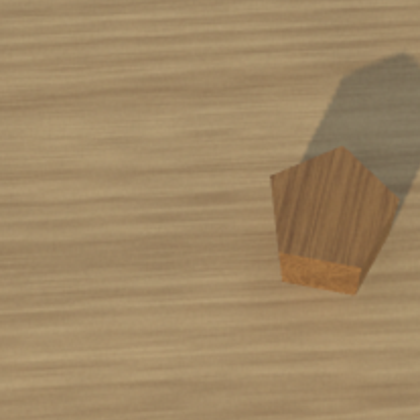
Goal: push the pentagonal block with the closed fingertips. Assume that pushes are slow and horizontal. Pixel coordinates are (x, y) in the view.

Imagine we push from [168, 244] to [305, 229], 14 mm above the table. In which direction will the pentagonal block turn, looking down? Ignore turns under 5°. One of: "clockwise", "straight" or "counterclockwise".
straight
